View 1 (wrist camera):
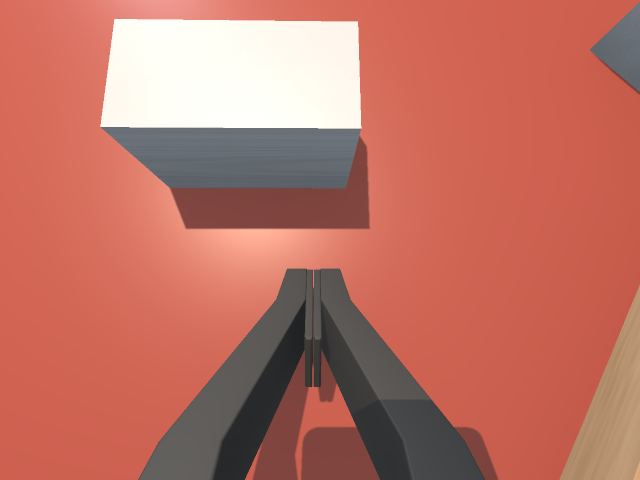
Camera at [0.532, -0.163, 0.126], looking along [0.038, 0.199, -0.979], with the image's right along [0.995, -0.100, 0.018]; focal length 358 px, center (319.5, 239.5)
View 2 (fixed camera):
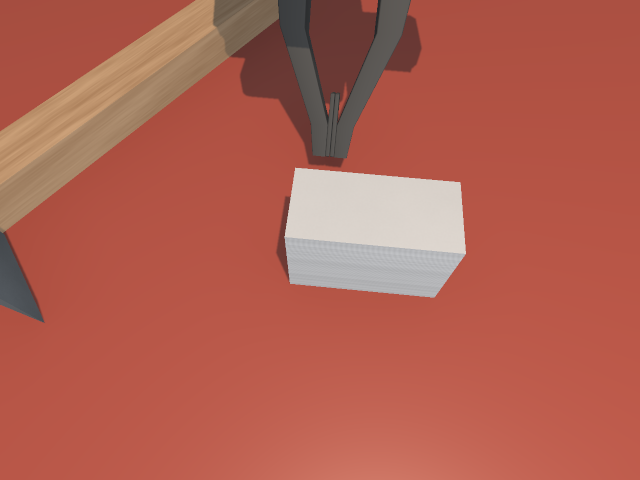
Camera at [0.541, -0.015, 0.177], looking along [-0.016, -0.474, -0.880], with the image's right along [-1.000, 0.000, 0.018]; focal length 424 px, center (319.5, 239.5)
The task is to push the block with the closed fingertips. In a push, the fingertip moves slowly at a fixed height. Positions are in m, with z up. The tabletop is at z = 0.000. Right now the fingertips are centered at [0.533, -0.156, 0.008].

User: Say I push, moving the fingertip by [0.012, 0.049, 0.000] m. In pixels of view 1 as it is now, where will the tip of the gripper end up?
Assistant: [334, 149]

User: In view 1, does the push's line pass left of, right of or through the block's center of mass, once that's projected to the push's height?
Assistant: Right of it

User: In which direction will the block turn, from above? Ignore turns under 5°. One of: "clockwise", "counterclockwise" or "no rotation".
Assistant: counterclockwise
